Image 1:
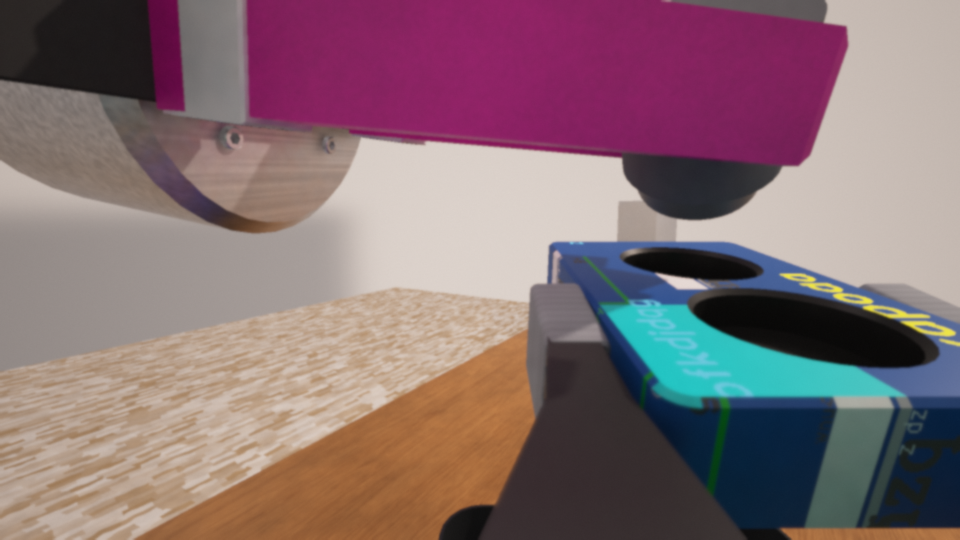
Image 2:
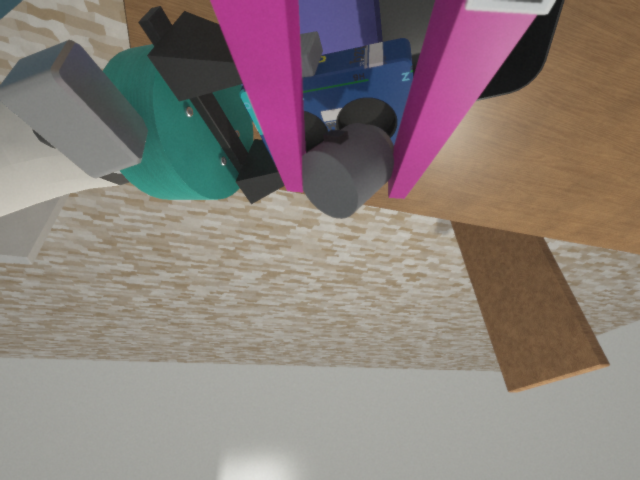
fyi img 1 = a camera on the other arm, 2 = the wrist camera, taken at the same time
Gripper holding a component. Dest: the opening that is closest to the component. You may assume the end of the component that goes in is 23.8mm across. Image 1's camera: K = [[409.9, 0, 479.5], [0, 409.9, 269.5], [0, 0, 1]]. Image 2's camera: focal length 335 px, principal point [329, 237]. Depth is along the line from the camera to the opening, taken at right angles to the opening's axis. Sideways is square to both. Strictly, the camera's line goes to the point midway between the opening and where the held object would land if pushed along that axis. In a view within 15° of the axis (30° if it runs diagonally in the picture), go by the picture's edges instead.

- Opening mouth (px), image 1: [686, 261]
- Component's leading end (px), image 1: [694, 185]
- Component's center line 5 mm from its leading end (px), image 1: [696, 167]
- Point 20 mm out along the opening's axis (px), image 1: [700, 170]
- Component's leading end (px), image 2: [372, 149]
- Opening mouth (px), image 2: [366, 124]
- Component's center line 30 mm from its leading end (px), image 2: [332, 182]
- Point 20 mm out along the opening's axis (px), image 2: [365, 154]
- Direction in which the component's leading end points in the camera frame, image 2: [0.61, -0.57, 0.55]
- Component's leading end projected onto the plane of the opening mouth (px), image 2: [373, 125]
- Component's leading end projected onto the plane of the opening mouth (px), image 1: [684, 257]
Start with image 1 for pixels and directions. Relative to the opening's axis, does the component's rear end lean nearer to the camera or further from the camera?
Nearer
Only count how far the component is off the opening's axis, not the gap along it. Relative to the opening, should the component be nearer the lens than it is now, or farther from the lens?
Nearer
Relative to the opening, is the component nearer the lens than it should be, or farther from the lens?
Farther
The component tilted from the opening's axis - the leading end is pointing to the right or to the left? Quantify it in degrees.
Right, 1°
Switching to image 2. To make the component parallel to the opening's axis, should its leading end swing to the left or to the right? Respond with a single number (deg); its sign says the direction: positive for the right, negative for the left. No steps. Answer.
-32
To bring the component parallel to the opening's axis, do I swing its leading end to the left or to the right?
Left
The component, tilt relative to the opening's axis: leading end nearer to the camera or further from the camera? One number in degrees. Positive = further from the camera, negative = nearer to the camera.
13
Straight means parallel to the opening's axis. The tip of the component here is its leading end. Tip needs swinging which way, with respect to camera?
Toward the camera.
